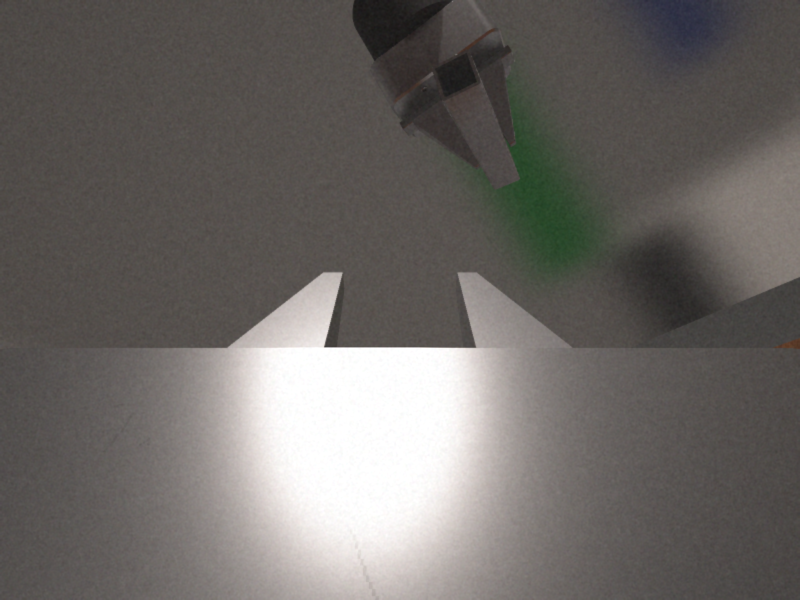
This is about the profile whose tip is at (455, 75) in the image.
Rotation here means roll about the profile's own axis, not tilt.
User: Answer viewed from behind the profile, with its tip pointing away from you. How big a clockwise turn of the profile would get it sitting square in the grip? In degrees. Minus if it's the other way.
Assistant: 11
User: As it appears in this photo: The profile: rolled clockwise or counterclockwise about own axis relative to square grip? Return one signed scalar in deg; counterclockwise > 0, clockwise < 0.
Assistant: -11
